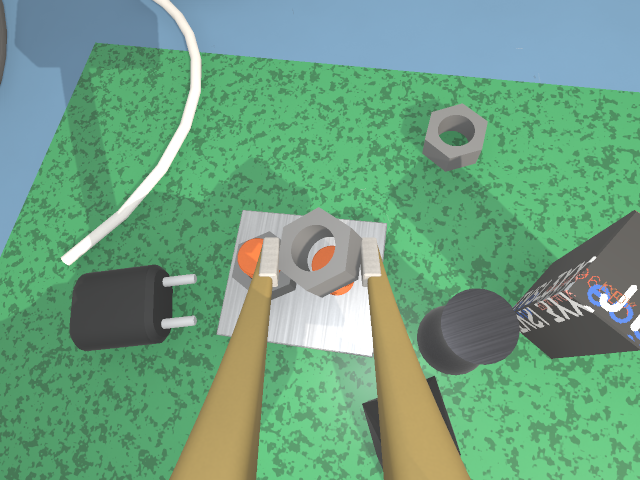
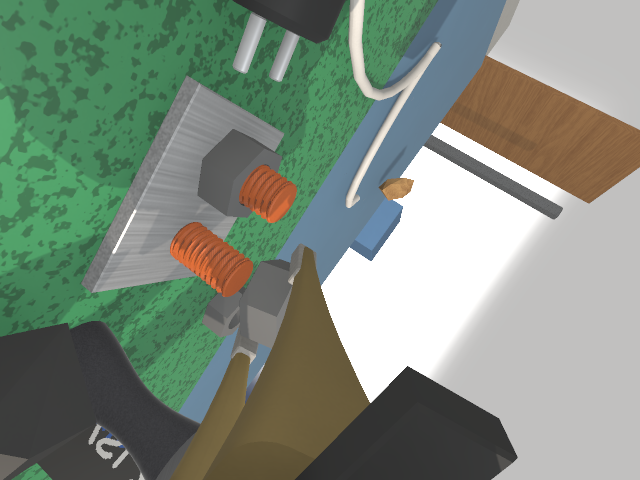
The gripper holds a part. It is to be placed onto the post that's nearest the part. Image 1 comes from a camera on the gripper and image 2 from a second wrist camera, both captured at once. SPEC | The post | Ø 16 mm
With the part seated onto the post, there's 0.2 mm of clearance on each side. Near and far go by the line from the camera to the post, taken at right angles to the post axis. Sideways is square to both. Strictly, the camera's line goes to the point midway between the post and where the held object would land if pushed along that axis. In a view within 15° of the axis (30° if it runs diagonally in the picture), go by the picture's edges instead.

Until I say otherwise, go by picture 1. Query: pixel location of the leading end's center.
(327, 258)
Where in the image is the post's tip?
(330, 264)
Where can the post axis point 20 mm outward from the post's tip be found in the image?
(324, 249)
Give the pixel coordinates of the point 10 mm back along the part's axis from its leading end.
(316, 250)
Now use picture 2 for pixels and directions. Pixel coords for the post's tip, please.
(239, 279)
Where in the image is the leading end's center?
(260, 295)
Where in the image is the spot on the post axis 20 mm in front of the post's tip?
(284, 313)
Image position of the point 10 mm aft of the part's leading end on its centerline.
(285, 305)
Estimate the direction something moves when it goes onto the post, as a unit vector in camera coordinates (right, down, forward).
[-0.80, -0.54, 0.25]
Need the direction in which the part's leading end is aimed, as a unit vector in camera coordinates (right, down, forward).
[-0.90, -0.30, 0.31]
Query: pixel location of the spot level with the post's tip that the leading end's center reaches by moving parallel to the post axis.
(239, 279)
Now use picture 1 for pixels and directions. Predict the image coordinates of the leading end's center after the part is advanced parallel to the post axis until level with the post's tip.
(330, 264)
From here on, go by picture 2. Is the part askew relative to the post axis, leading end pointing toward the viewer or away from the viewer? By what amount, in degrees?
7° away
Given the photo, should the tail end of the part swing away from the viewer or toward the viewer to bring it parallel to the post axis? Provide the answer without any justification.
away
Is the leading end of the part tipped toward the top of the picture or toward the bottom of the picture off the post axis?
down
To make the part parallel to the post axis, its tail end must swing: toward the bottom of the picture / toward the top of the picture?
down
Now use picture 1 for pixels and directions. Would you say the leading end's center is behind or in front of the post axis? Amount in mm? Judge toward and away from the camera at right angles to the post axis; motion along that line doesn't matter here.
0 mm
